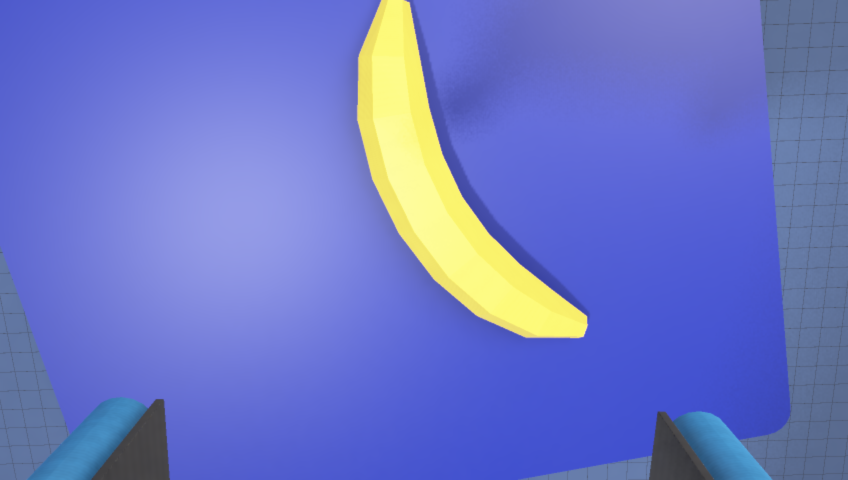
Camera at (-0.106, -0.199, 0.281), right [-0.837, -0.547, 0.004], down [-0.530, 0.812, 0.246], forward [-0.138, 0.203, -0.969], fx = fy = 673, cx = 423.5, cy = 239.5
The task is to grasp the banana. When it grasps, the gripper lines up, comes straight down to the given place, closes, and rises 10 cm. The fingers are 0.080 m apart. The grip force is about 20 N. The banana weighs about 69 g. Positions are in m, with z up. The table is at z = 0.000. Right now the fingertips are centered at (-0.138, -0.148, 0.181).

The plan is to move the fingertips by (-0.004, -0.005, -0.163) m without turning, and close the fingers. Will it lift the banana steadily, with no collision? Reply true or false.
false

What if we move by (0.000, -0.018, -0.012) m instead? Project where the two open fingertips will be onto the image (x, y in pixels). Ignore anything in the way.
(241, 325) and (693, 336)

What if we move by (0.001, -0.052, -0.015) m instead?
(339, 161) and (806, 174)
